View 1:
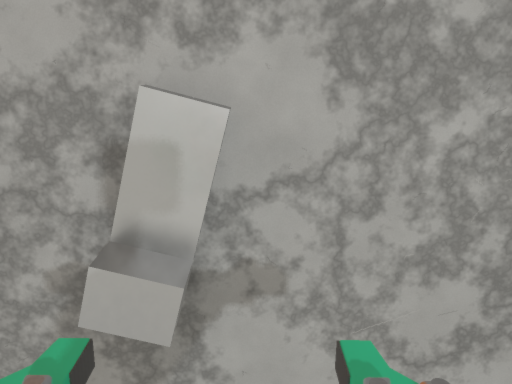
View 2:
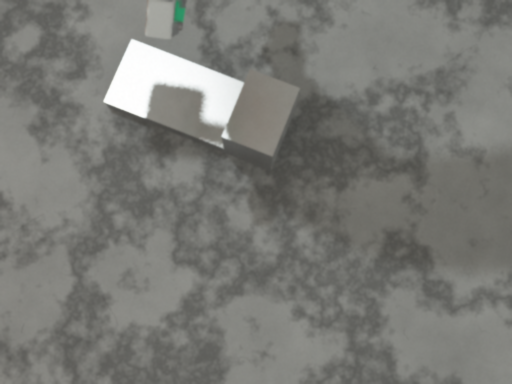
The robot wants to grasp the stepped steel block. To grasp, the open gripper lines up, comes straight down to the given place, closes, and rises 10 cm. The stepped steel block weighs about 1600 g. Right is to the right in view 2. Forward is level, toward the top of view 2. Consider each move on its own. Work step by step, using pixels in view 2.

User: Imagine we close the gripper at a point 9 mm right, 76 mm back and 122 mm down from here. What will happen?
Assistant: Open fingertips: (206, 177) and (220, 82)
Their height above the table: 49 mm
Way in: clear.
Between the pads: nothing. They close 2 mm to the side of it.
Answer: The fingers miss it, and close on air.

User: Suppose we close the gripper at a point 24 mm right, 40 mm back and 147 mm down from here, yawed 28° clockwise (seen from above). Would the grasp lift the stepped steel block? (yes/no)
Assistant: Open fingertips: (208, 129) and (262, 56)
Their height above the table: 23 mm
Way in: clear.
The fingers overlap it by 32 mm from their tips.
They meet a corner or a slope.
That's too steep for friction to hold.
Answer: no
